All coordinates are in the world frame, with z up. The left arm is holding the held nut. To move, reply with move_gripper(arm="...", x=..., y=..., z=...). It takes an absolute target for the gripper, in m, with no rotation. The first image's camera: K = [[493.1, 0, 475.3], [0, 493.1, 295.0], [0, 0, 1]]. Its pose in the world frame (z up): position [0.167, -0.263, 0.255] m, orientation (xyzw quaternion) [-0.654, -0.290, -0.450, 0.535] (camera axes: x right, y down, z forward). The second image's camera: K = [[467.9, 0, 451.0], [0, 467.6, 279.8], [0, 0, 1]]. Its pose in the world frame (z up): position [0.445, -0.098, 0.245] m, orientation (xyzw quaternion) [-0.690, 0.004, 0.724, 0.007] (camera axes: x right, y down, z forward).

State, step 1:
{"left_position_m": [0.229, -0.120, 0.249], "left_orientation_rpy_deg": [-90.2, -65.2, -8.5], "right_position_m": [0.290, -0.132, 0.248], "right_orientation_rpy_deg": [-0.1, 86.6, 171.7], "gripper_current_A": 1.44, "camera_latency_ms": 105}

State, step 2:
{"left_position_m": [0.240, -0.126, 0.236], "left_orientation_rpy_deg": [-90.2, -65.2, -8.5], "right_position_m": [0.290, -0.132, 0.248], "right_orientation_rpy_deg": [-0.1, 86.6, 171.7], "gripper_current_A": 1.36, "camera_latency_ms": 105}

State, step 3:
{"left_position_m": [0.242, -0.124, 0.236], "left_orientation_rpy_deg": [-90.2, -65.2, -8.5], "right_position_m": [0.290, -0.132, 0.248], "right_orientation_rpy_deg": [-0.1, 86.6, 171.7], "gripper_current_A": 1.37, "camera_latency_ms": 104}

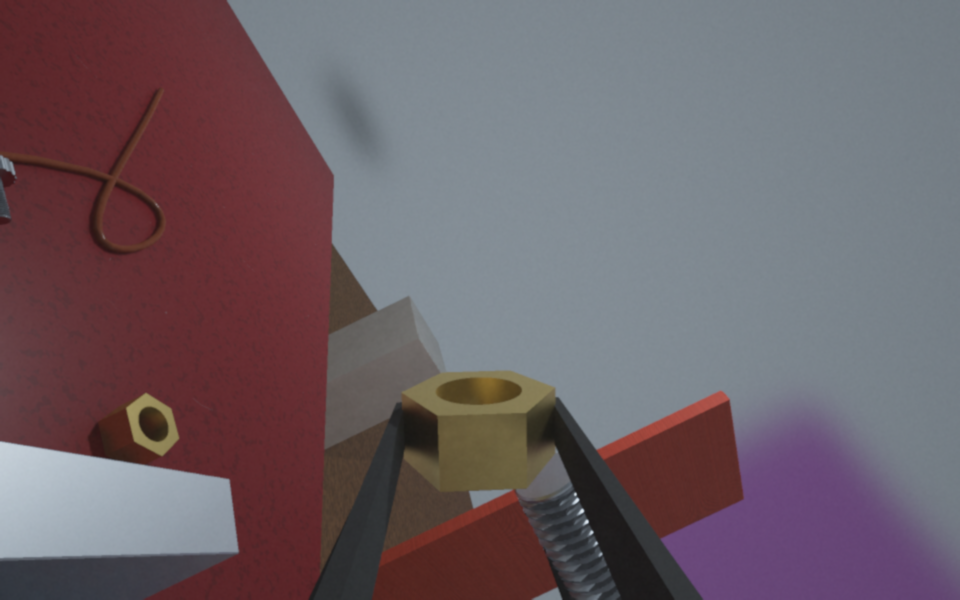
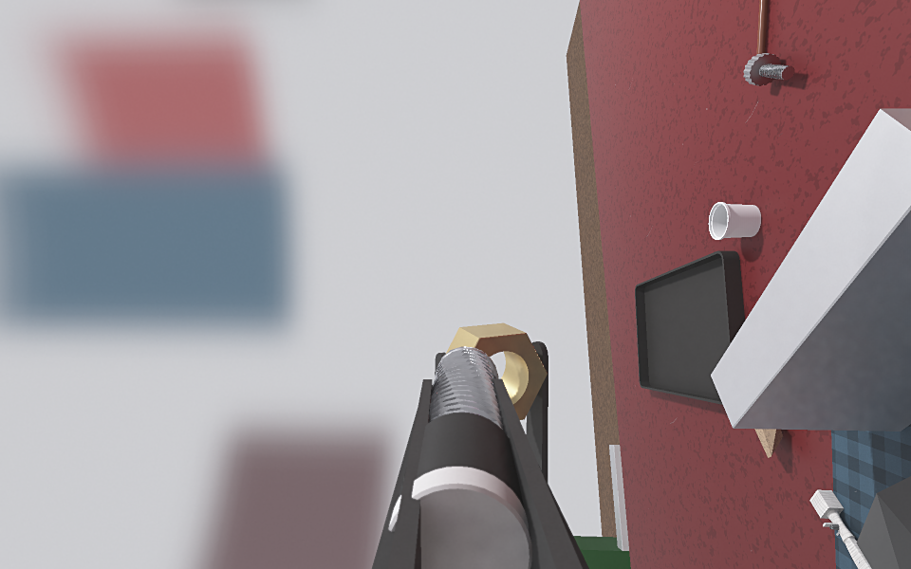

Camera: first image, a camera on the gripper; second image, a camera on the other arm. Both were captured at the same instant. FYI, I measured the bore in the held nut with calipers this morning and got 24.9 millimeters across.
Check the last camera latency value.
104 ms

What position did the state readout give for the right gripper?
[0.290, -0.132, 0.248]

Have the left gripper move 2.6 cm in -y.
move_gripper(arm="left", x=0.242, y=-0.150, z=0.236)

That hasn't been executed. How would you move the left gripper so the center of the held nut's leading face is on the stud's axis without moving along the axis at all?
move_gripper(arm="left", x=0.243, y=-0.116, z=0.251)
